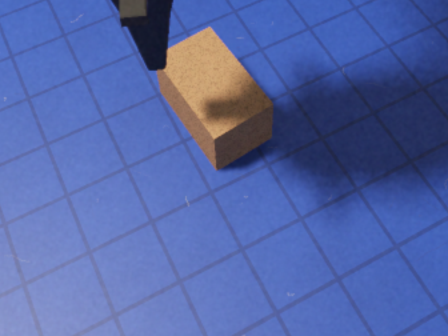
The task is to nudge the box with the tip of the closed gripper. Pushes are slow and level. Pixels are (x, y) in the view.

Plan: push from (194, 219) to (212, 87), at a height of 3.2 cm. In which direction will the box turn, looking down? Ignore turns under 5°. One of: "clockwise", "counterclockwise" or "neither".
counterclockwise
